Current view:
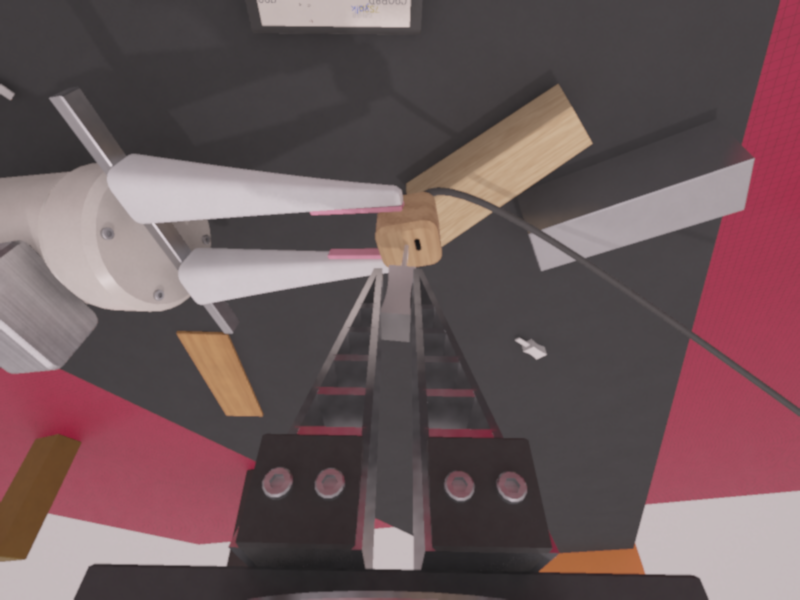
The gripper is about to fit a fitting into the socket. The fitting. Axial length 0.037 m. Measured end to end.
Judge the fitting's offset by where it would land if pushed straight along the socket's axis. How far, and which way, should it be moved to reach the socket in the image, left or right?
4 mm right

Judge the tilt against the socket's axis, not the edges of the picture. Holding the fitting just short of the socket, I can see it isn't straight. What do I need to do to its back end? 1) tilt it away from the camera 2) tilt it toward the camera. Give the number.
1

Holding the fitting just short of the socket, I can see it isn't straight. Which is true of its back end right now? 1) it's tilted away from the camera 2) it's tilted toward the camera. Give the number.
2

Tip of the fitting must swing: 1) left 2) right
1

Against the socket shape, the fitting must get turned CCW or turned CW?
CCW

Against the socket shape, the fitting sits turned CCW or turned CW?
CW

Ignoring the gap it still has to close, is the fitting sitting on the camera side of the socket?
No

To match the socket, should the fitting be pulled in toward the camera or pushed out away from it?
Pulled in
